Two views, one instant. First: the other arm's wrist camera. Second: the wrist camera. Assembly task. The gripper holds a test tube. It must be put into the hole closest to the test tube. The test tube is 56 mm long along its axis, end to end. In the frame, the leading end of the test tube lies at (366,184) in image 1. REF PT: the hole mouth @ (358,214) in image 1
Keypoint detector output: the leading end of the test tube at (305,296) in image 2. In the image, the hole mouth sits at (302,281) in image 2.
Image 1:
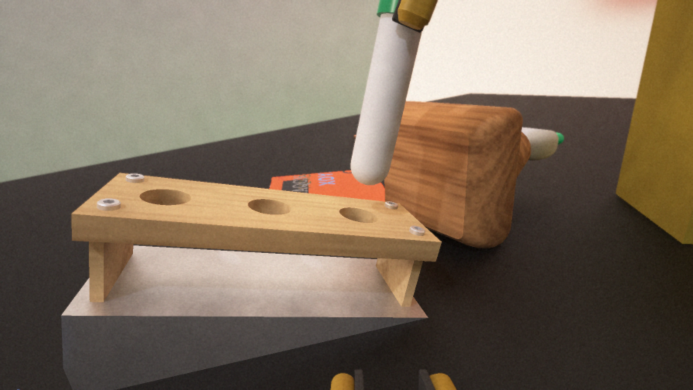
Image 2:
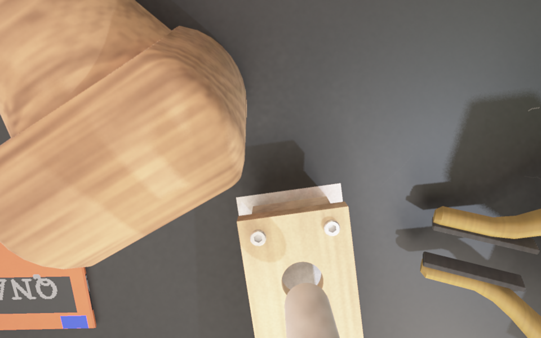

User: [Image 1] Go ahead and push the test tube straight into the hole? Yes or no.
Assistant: Yes. It's lined up and straight, so slide it straight in.
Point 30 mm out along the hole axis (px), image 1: (379,119)
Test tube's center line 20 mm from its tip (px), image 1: (380,119)
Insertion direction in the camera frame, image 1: [-0.19, 0.94, 0.29]
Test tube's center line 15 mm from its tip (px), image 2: (310,323)
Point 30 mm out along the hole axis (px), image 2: (311,334)
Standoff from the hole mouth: 10.3 mm
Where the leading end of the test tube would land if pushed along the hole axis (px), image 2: (302,281)
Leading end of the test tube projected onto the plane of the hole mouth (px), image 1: (359,215)
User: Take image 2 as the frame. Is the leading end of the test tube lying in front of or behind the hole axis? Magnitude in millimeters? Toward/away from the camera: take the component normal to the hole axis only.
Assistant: 0.2 mm in front
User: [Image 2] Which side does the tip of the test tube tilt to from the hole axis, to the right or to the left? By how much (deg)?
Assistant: 0°
